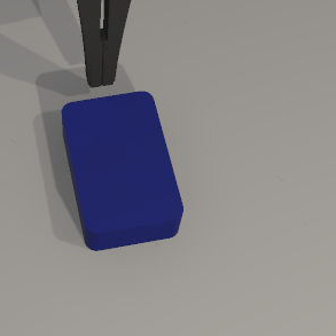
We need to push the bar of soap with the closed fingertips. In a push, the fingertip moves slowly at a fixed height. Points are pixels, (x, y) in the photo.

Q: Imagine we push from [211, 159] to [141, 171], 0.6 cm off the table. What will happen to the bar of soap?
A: It slides along with almost no turn.
